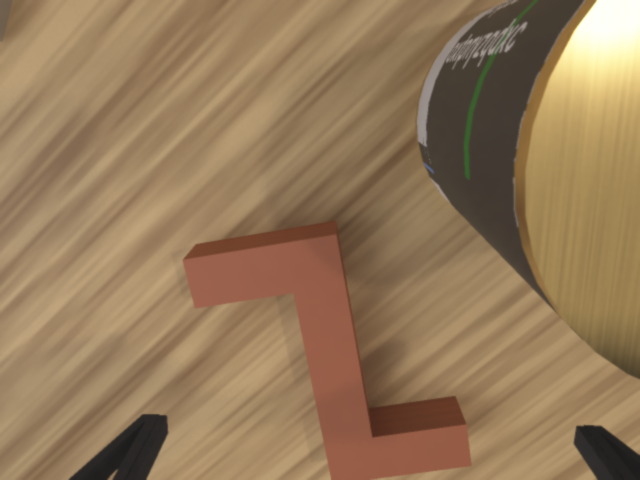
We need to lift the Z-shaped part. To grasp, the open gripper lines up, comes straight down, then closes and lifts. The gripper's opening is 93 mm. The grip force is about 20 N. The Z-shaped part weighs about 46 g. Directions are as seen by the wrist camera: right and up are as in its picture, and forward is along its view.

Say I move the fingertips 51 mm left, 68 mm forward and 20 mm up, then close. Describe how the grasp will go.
A finger hits the Z-shaped part on the way in.
